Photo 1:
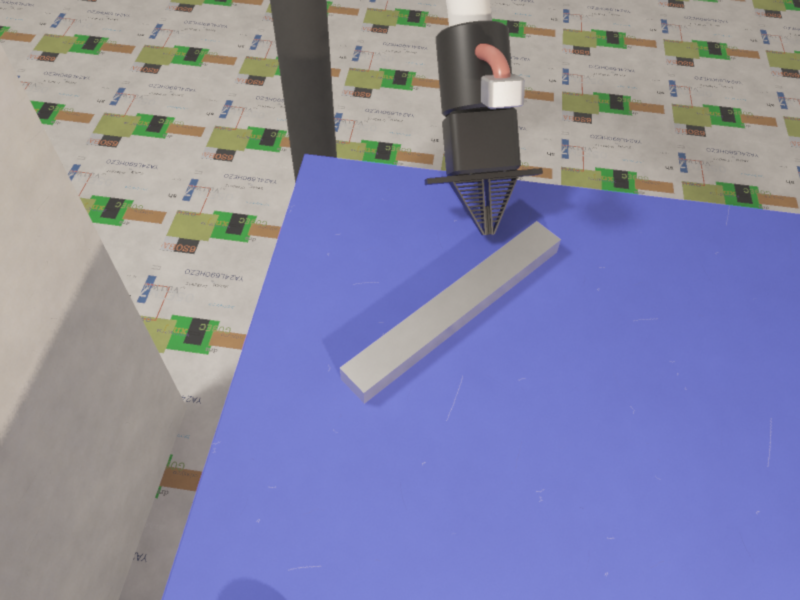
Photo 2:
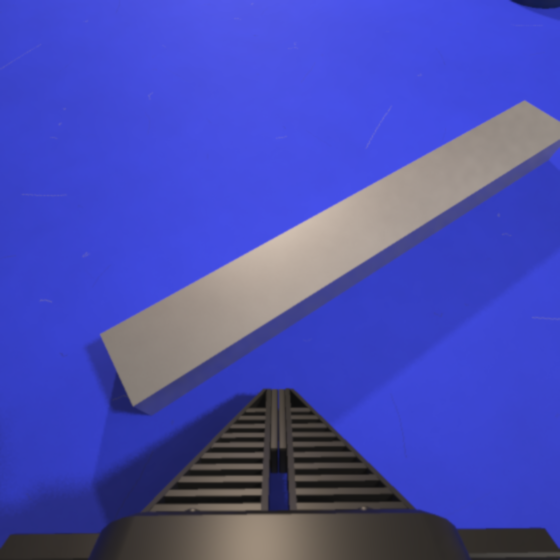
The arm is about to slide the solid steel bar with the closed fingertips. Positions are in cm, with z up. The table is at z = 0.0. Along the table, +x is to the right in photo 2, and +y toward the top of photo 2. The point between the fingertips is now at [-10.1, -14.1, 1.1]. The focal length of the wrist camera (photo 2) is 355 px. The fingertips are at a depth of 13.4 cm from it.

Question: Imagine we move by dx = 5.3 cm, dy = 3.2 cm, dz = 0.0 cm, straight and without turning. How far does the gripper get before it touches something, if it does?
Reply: All the way

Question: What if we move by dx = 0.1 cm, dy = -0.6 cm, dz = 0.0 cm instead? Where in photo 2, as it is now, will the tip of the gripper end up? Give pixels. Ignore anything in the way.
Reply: [281, 414]

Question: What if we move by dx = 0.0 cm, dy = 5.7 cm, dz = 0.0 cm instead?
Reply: [278, 269]

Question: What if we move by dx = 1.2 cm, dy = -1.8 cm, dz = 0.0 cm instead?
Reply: [313, 453]

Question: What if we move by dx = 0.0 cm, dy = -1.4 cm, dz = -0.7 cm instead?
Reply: [278, 441]
